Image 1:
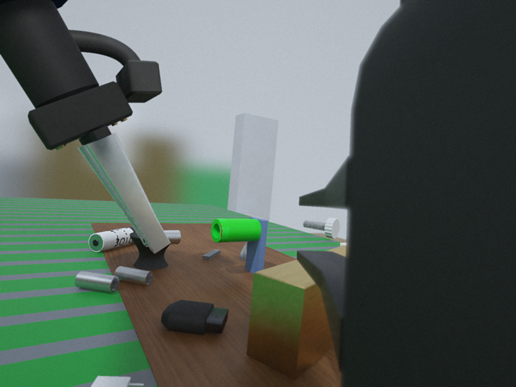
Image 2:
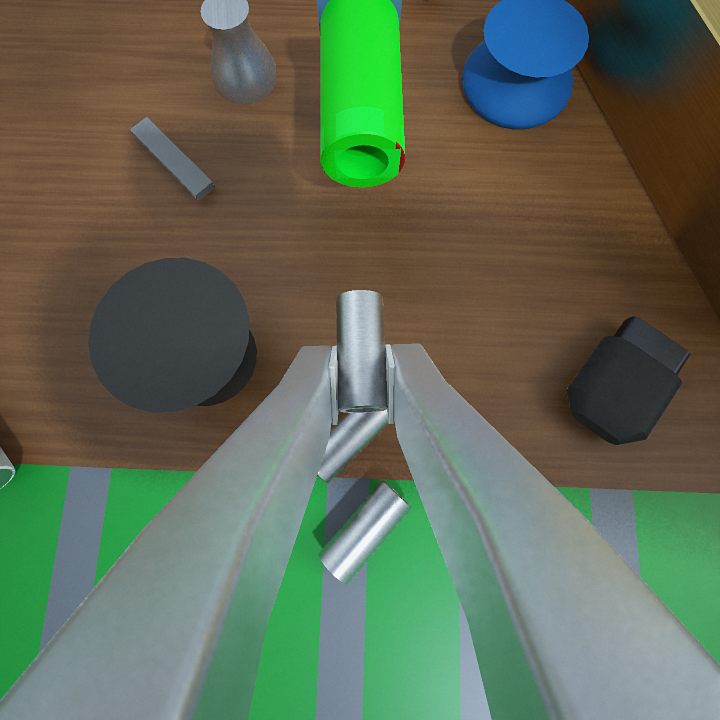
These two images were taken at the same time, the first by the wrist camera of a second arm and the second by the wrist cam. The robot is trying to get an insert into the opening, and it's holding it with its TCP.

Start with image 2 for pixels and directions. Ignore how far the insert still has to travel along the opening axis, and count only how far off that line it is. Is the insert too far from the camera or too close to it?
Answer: Too far from the camera, by 5 mm.
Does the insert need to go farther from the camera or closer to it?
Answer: Closer to the camera, by 5 mm.
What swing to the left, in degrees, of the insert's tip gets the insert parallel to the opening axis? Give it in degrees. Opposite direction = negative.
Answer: -1
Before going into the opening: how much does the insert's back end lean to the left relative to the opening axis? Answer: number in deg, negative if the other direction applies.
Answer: -1
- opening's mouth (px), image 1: [216, 230]
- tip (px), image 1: [178, 237]
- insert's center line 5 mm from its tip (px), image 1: [172, 237]
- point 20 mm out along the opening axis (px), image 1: [196, 231]
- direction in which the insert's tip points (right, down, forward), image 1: [0.81, 0.06, 0.59]
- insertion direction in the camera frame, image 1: [0.82, 0.05, 0.58]
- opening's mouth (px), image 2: [362, 163]
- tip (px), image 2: [359, 298]
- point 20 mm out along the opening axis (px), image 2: [364, 231]
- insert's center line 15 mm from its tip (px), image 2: [361, 354]
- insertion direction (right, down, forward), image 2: [-0.02, -0.98, 0.21]
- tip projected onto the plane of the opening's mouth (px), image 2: [356, 175]
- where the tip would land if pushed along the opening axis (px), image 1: [214, 235]
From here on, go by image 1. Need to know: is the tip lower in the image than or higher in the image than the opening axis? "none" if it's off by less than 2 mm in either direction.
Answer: lower
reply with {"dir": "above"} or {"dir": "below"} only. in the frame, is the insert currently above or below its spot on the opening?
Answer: {"dir": "below"}
